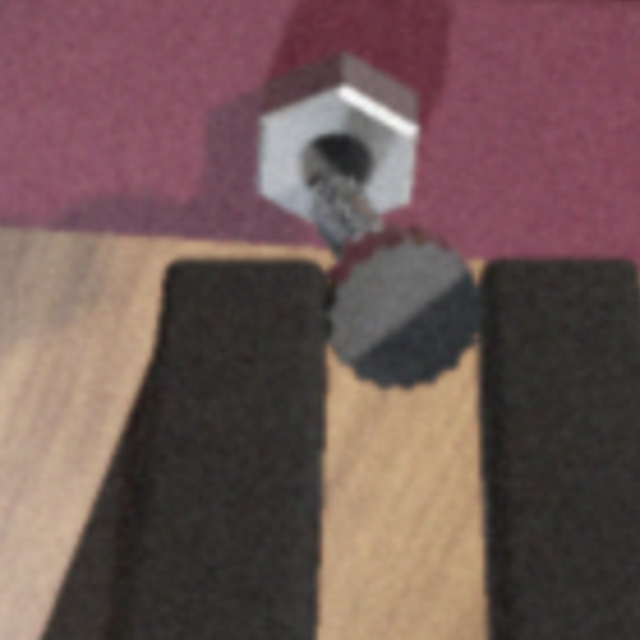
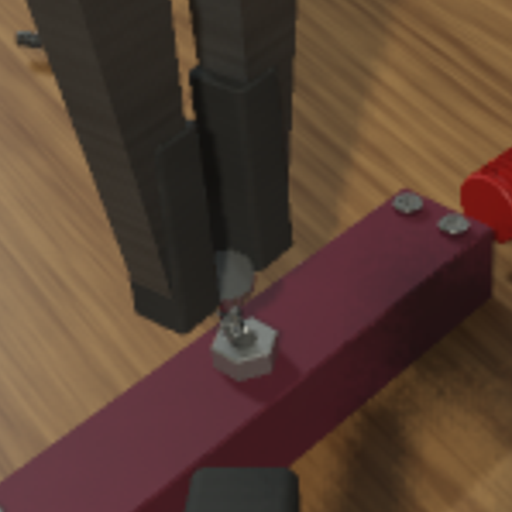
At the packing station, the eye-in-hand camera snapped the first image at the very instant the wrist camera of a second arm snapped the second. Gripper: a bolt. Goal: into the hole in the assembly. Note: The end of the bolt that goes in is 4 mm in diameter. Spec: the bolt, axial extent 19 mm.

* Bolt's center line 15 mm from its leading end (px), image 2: (226, 286)
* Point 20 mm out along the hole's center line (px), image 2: (232, 246)

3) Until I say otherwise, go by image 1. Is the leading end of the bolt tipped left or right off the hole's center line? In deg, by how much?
Left, 14.0°

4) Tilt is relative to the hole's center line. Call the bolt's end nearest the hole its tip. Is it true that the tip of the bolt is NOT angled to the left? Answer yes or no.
no
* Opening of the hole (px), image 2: (244, 338)
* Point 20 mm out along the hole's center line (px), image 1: (327, 365)
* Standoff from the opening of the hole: 1 mm
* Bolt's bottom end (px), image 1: (335, 202)
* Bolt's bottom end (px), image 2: (232, 329)
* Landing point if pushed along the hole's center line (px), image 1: (335, 195)
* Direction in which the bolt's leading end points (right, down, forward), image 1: [-0.25, -0.26, 0.93]
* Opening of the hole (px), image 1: (335, 164)

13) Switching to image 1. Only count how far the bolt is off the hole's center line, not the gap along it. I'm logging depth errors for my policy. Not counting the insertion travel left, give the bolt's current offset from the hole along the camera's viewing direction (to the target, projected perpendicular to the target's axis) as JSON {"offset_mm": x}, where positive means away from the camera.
{"offset_mm": 3}

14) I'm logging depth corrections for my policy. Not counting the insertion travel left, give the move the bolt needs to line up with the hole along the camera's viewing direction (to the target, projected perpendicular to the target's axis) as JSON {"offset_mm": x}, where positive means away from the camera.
{"offset_mm": -3}

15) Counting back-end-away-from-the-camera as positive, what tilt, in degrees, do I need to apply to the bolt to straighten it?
15.7 degrees

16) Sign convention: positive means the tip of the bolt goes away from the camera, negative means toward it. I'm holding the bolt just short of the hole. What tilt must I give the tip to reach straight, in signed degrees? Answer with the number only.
-15.7
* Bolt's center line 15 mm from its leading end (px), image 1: (391, 292)
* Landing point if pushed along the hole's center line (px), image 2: (232, 333)
